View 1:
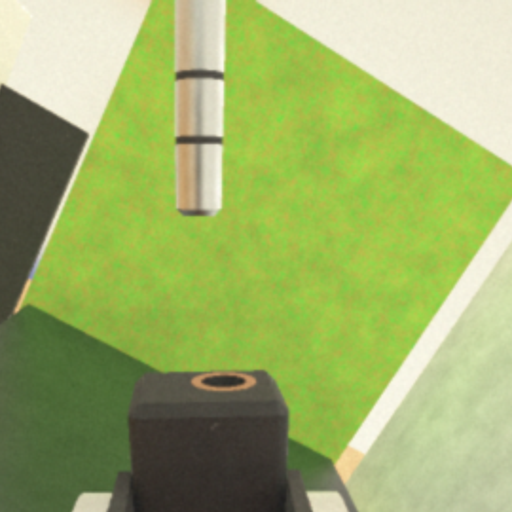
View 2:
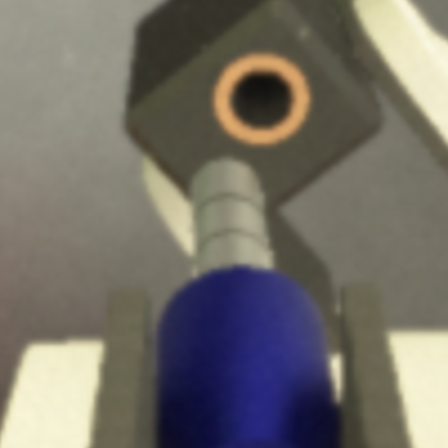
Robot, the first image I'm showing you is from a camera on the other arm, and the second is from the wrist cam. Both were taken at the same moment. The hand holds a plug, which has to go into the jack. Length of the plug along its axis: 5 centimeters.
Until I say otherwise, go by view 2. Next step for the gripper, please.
Move the plug 4.2 mm right. Then slide it straight in.
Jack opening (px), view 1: (223, 381)
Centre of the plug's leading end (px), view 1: (198, 215)
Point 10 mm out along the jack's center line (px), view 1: (223, 315)
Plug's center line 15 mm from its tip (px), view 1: (199, 94)
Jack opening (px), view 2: (261, 99)
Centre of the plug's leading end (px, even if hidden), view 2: (224, 188)
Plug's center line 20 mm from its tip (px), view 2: (234, 283)
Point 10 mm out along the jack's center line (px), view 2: (265, 133)
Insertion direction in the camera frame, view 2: [-0.01, -0.40, 0.91]
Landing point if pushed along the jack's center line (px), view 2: (221, 102)
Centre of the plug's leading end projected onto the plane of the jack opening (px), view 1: (200, 377)
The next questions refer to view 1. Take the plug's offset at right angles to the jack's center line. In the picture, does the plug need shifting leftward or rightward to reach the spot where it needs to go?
It needs shifting rightward.
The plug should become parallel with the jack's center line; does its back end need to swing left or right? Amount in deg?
1° left
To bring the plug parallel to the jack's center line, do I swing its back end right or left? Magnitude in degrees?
1° left
